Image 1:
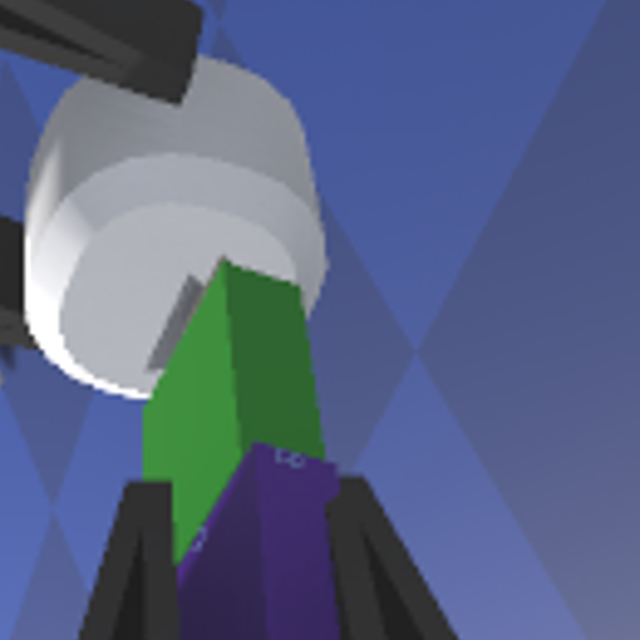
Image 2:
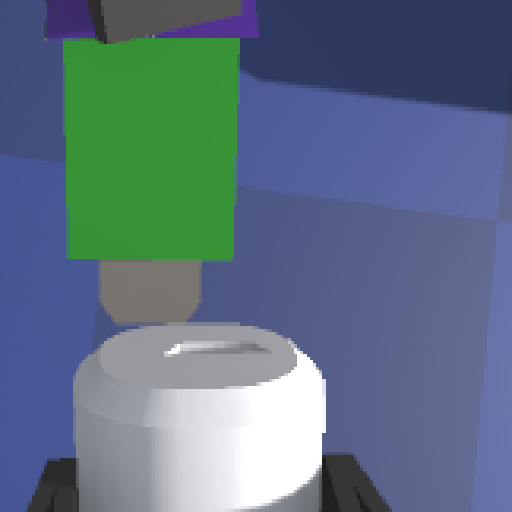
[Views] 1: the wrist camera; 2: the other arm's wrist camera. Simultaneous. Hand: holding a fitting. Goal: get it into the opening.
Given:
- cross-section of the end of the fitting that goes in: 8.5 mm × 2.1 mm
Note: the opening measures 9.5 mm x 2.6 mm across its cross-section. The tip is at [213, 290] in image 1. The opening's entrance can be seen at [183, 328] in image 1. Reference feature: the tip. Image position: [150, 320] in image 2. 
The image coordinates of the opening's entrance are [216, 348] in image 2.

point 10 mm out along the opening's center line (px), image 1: [192, 423]
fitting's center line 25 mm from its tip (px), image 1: [236, 565]
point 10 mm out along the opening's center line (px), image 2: [217, 236]
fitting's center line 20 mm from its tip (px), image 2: [151, 84]
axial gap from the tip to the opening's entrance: 2.7 mm
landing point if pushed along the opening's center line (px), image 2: [150, 350]
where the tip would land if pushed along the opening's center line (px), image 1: [211, 265]

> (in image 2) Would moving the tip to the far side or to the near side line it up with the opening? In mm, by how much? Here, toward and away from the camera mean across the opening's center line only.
far side, 0.4 mm

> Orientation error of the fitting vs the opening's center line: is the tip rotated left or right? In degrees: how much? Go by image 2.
left, 1°

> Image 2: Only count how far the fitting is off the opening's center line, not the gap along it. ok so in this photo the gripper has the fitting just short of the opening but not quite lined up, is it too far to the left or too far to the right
too far to the left
